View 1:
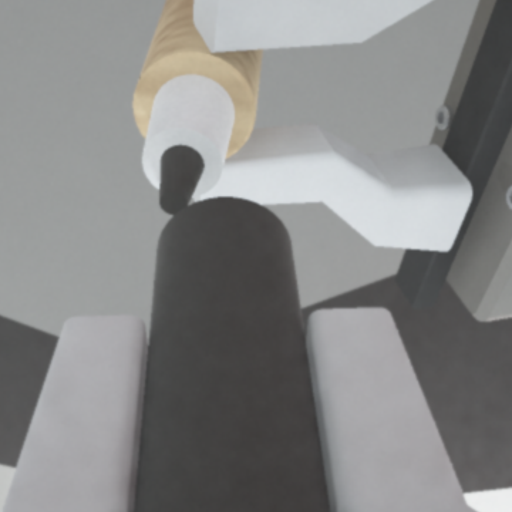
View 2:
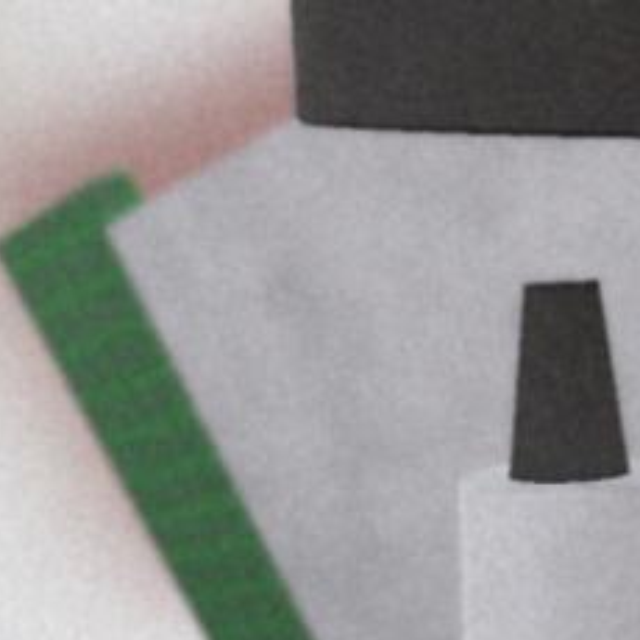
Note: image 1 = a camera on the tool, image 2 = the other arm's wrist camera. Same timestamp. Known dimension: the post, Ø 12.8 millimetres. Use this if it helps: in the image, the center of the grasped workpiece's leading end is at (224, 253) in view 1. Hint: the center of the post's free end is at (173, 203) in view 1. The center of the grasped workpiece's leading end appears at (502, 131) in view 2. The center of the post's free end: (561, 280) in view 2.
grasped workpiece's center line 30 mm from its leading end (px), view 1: (229, 430)
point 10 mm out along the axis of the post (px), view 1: (162, 251)
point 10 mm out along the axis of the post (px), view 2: (551, 52)
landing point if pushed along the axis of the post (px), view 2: (511, 285)
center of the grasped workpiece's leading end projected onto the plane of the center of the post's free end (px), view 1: (228, 224)
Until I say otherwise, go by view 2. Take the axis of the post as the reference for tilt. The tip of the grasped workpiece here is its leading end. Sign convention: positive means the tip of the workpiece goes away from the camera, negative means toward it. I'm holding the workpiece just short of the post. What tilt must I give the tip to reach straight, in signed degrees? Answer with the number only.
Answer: -5.5
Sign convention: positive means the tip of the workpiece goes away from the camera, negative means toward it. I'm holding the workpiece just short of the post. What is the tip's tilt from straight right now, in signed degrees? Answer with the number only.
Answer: 5.5
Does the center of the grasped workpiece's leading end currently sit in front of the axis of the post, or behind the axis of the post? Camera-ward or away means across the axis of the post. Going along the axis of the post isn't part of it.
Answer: in front
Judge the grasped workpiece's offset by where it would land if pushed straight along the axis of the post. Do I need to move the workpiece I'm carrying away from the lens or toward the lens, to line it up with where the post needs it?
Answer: I need to move it away from the lens.
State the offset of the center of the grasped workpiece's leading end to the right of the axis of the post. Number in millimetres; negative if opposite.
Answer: -2.4
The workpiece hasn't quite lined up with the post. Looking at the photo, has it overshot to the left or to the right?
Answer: It has overshot to the left.
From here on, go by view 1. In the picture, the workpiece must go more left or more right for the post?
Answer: More left
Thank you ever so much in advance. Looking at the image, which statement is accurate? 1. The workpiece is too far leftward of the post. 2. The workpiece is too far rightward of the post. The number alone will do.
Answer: 2
